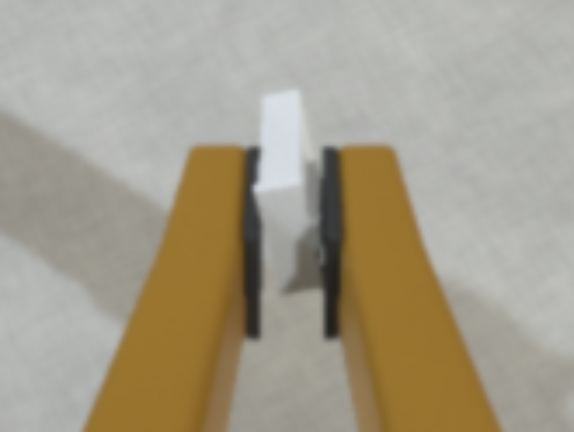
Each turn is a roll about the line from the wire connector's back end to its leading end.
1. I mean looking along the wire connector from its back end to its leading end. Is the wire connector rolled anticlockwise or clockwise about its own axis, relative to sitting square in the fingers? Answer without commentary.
anticlockwise
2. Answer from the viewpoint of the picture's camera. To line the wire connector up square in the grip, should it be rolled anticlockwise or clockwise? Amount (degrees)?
clockwise, 12°
